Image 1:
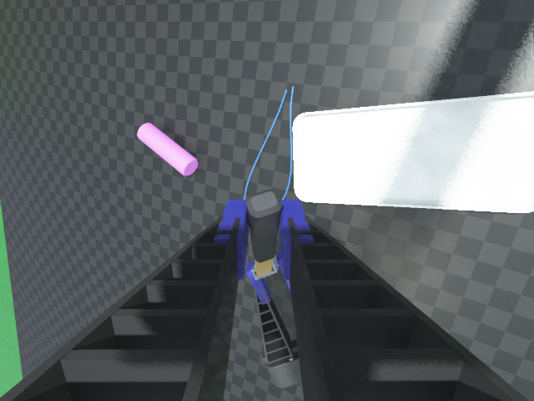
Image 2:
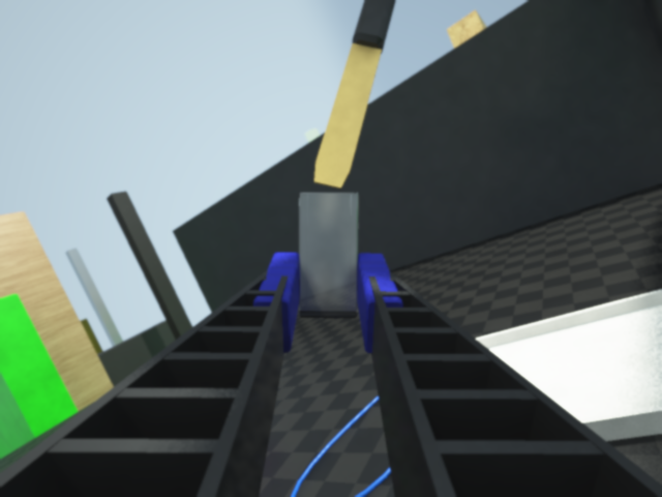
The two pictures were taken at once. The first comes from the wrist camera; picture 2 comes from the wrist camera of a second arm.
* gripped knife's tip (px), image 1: (263, 274)
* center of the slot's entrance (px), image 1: (264, 271)
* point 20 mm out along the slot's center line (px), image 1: (261, 276)
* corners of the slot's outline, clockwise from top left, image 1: (254, 271), (271, 265), (273, 270), (256, 276)
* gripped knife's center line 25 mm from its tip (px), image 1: (263, 268)
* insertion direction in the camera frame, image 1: [0.09, 0.01, 1.00]
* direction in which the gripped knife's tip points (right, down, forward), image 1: [-0.01, 0.42, 0.91]
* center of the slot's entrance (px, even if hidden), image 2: (329, 194)
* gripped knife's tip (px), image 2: (327, 185)
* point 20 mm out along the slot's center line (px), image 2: (329, 141)
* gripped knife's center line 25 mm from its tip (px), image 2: (342, 132)
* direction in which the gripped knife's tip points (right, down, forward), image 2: [-0.24, 0.91, -0.34]
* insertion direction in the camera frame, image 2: [-0.01, 1.00, 0.01]
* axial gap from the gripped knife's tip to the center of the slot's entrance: 3.2 mm
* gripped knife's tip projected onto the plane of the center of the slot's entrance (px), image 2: (327, 193)
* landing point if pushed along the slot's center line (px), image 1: (264, 273)
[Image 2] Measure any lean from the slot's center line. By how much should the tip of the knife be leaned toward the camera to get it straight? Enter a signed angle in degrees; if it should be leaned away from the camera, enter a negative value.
-21°
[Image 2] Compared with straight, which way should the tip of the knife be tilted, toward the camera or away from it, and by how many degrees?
Away from the camera, 21°
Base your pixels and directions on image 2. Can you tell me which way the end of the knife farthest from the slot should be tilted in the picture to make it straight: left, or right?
Left
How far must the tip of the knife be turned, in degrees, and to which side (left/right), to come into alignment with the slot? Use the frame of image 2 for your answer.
14 degrees, right
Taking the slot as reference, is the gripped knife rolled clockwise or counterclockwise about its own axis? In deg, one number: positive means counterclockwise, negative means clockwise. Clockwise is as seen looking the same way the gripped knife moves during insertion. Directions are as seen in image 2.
-1
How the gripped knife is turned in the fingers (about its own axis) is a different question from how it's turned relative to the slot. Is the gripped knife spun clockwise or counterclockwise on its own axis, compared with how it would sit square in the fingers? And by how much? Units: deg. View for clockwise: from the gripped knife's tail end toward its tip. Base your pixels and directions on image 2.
19 degrees counterclockwise
